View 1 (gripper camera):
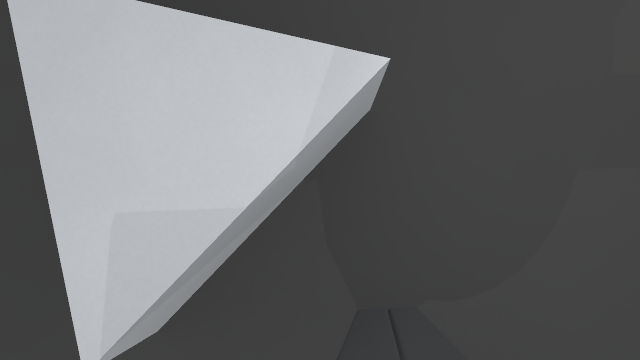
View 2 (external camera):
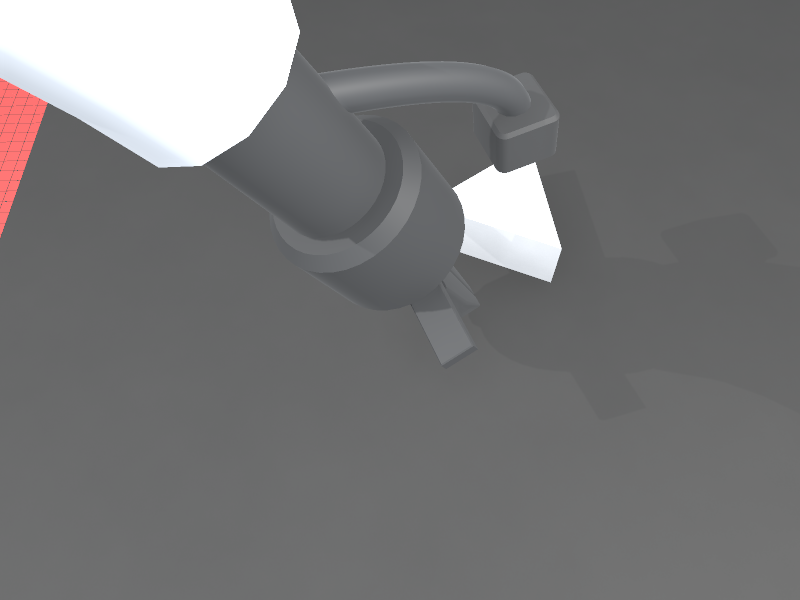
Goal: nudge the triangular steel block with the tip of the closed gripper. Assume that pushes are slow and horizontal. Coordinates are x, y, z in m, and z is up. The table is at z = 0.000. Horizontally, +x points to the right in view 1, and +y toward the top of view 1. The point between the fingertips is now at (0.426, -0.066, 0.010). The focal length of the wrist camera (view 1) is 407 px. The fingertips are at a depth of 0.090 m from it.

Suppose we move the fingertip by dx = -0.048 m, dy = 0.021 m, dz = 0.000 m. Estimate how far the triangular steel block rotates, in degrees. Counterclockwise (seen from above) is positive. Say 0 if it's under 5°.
-28
